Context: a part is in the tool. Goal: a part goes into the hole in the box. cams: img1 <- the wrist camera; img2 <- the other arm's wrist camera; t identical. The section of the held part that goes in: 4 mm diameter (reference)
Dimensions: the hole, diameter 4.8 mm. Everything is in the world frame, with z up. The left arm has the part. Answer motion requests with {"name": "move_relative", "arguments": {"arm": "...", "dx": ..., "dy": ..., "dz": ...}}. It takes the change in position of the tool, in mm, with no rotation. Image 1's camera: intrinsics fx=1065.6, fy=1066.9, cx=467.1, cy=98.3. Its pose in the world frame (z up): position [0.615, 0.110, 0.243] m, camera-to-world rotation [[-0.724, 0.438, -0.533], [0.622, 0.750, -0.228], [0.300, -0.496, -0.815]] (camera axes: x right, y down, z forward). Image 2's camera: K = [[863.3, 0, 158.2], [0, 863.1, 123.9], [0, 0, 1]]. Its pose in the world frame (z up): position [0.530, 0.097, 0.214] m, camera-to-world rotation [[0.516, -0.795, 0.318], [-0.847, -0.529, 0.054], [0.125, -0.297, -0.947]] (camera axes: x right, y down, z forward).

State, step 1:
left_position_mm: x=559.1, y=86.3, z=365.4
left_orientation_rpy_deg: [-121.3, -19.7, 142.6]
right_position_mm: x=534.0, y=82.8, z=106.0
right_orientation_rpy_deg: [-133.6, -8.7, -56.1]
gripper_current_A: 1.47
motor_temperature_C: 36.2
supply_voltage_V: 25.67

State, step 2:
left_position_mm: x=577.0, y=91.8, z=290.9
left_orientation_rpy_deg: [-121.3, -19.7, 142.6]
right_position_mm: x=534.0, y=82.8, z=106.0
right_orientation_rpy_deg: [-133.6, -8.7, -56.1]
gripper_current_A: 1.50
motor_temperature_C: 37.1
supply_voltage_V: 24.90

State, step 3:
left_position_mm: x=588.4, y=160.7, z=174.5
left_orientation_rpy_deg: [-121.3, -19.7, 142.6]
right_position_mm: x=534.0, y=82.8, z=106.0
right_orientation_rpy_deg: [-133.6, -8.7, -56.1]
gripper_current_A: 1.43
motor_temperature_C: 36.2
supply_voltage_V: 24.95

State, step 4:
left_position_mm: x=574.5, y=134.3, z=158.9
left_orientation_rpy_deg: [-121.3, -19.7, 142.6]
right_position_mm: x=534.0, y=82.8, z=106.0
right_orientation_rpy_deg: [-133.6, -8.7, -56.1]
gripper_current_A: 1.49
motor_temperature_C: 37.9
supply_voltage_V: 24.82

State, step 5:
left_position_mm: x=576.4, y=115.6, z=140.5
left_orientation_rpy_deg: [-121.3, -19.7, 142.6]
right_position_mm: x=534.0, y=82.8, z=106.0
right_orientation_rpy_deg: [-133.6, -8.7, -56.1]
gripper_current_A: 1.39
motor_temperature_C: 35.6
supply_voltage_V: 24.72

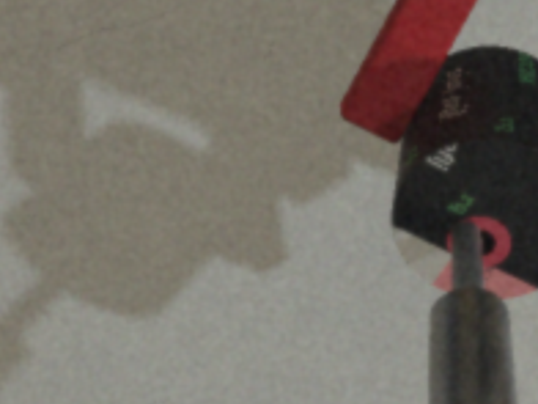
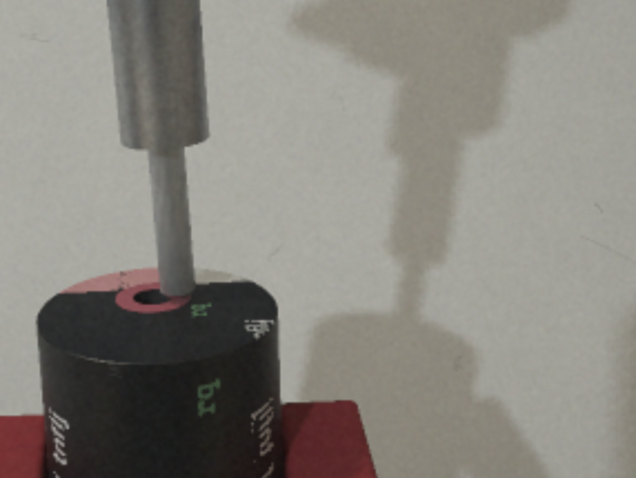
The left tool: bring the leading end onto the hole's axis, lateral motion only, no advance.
{"name": "move_relative", "arguments": {"arm": "left", "dx": -0.9, "dy": 2.5, "dz": -1.6}}
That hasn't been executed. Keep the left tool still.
{"name": "move_relative", "arguments": {"arm": "left", "dx": 0.0, "dy": 0.0, "dz": 0.0}}
